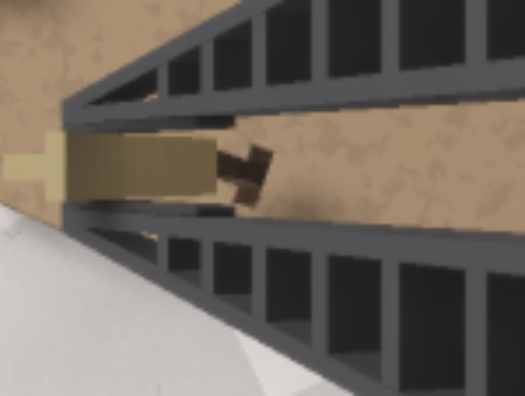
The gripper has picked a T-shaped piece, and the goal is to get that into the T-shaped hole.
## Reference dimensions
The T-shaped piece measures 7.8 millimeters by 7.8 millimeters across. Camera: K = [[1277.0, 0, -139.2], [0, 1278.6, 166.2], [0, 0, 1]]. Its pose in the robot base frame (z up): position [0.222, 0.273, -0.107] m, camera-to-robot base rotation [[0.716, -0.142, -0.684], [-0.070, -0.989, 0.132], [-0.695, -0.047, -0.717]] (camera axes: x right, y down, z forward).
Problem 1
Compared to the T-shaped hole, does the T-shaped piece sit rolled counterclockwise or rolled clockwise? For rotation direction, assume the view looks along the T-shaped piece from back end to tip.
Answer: Counterclockwise
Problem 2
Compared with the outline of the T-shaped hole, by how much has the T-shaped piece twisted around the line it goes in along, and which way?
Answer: Anticlockwise, 18°.
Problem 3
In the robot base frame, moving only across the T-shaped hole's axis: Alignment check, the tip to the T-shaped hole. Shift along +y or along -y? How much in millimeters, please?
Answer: -y, 0.3 mm
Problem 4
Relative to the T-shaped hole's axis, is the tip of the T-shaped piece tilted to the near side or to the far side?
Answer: Far side
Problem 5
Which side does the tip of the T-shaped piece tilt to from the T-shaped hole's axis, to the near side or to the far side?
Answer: Far side
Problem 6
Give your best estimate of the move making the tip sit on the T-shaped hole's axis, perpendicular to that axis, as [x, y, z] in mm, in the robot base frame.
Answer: [0.7, -0.3, 0.0]
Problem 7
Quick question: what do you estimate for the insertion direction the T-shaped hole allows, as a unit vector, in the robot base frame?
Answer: [0.00, 0.00, -1.00]
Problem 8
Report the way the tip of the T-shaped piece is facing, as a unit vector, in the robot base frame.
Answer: [-0.12, 0.06, -0.99]
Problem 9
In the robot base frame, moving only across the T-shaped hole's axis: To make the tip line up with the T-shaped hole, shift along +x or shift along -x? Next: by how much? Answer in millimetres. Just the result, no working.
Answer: +x, 0.7 mm
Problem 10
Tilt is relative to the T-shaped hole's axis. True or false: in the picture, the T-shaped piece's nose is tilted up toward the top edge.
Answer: True
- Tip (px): [190, 166]
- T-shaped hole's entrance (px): [237, 171]
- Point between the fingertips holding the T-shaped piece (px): [78, 166]
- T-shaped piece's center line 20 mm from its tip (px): [129, 166]
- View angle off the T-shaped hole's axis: 28 degrees
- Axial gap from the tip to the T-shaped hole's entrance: 12.4 mm
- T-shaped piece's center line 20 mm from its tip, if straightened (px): [111, 159]
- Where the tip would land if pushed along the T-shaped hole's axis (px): [233, 170]
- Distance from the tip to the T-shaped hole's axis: 0.7 mm
